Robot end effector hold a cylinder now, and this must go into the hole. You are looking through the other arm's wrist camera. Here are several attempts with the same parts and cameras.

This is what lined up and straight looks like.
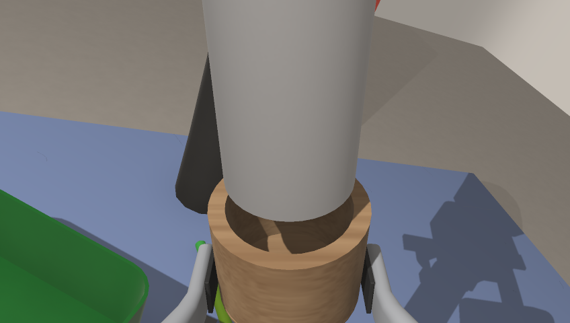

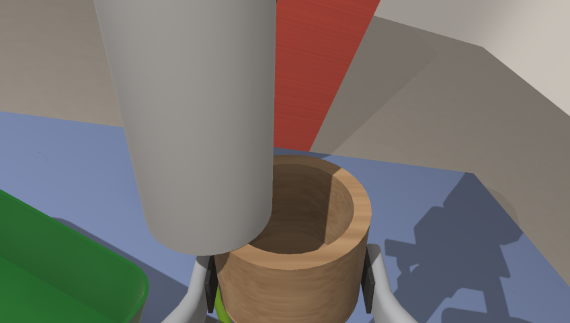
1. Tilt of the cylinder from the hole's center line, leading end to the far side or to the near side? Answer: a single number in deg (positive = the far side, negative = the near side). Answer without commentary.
1.1
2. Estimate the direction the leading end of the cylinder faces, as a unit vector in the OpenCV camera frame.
[-0.03, 0.77, 0.63]

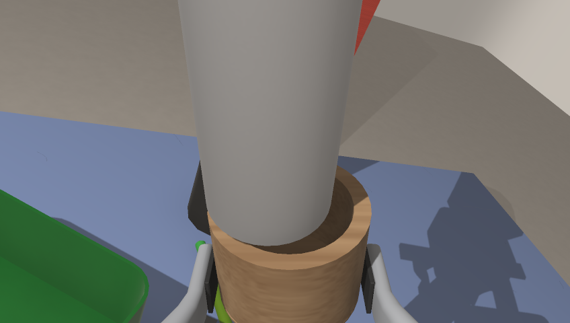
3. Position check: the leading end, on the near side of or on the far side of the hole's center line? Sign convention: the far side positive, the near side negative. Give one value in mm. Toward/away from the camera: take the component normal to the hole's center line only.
0.6
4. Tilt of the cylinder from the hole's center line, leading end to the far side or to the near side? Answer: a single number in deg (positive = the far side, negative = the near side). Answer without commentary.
5.8
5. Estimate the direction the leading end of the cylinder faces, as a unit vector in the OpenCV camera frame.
[-0.03, 0.72, 0.70]

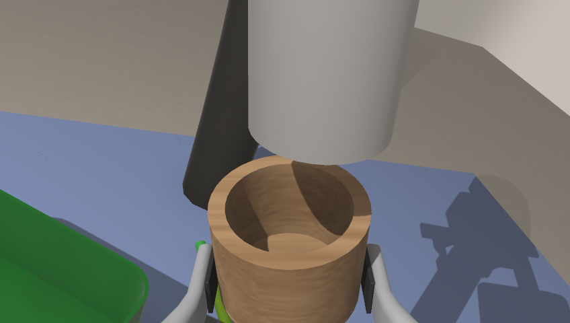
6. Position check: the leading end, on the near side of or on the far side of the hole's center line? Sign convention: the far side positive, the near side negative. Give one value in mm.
-0.3
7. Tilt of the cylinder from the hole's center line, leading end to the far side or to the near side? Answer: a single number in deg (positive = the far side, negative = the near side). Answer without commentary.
-5.0
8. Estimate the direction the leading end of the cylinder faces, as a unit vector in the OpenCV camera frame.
[-0.04, 0.83, 0.55]

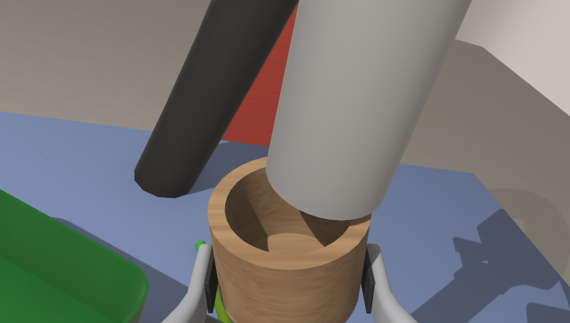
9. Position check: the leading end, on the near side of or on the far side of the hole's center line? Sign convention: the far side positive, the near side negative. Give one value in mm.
5.7
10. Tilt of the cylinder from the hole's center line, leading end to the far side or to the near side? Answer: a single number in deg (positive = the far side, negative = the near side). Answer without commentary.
0.3
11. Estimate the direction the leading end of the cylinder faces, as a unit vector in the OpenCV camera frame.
[-0.18, 0.76, 0.62]

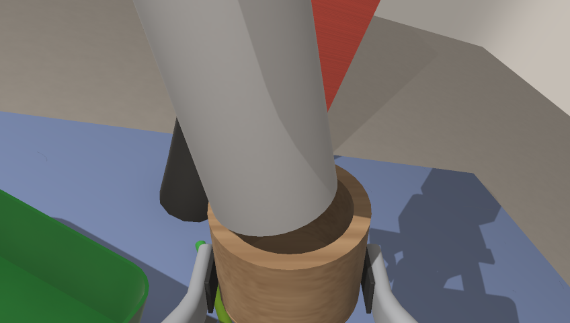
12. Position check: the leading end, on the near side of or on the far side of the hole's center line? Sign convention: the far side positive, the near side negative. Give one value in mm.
-0.5
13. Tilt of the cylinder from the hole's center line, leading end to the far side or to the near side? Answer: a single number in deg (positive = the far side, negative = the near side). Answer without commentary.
-1.8
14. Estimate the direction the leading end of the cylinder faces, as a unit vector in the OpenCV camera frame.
[0.18, 0.79, 0.59]

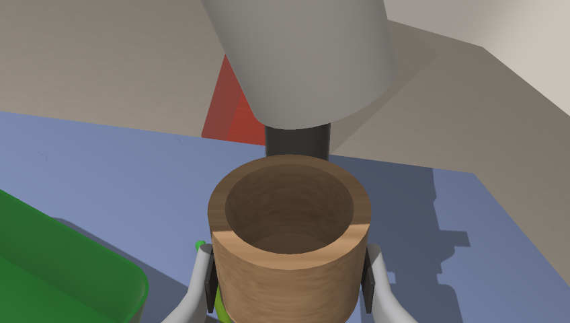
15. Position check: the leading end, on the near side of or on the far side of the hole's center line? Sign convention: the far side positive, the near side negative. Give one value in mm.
0.9
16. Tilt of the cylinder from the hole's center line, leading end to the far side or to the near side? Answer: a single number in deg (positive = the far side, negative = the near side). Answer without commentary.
-0.4
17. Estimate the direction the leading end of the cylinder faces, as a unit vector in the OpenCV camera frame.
[0.34, 0.75, 0.57]

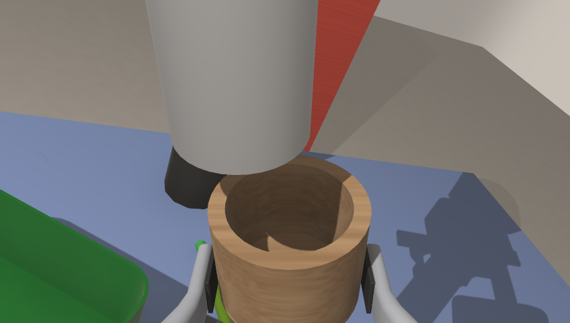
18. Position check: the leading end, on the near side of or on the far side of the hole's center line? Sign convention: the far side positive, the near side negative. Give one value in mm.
2.3
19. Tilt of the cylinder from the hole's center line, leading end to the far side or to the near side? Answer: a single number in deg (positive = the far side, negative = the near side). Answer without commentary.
1.9
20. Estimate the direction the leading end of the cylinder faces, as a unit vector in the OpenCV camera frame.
[-0.01, 0.76, 0.65]
